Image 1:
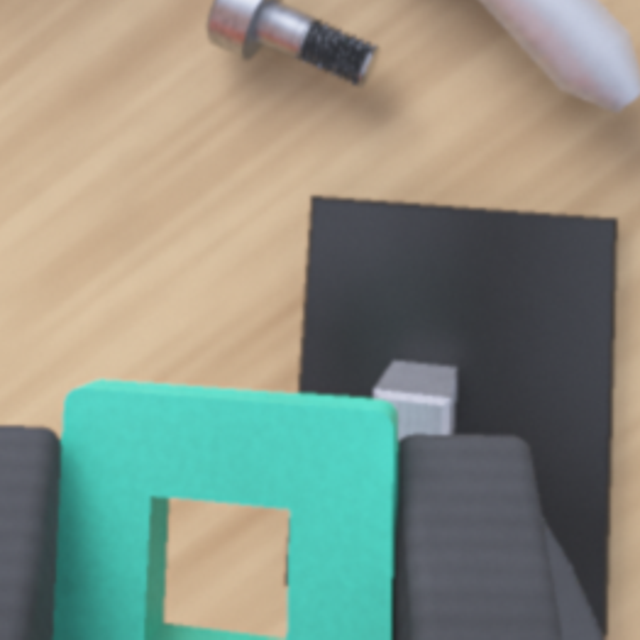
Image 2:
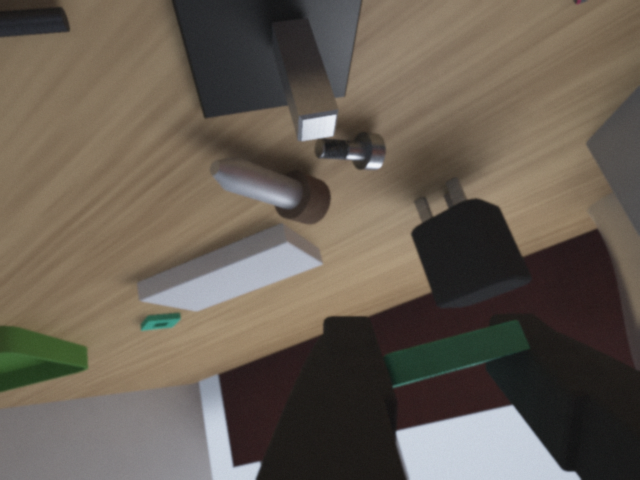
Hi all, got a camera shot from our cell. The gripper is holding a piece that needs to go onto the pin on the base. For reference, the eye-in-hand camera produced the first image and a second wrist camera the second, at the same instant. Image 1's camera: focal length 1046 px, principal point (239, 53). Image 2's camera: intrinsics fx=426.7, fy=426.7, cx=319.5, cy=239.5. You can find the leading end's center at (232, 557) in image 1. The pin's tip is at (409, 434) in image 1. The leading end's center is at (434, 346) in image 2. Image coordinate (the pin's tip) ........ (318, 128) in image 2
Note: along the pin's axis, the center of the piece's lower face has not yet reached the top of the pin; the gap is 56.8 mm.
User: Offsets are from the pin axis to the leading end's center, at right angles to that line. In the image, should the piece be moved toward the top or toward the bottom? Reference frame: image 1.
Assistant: Bottom
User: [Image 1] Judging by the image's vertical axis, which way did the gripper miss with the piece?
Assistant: Up
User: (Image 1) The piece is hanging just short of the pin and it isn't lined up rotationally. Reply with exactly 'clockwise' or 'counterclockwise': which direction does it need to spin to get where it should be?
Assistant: clockwise
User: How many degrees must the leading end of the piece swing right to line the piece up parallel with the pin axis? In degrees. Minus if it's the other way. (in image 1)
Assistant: 0
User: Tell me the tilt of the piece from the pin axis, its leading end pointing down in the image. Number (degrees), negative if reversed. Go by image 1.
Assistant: 0
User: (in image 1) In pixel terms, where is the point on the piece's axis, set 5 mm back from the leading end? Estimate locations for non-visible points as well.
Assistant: (216, 578)
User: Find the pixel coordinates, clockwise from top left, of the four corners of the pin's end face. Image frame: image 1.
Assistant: (379, 397), (442, 405), (439, 471), (375, 463)
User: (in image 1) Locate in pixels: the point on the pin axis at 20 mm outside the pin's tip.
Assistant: (396, 468)
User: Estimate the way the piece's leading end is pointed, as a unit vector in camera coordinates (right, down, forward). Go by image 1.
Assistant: [0.23, 0.16, 0.96]
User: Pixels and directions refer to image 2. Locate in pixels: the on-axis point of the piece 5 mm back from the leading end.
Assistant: (443, 371)
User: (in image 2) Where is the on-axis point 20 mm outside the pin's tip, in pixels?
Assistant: (340, 198)
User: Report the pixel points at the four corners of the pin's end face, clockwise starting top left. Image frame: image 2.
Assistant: (303, 120), (335, 115), (332, 135), (302, 140)
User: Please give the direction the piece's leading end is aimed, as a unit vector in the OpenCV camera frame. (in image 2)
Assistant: [-0.25, -0.90, 0.36]
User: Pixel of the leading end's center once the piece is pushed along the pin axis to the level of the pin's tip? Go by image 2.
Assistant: (355, 121)
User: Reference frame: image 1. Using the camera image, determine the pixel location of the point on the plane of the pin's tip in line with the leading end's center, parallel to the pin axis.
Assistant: (334, 425)
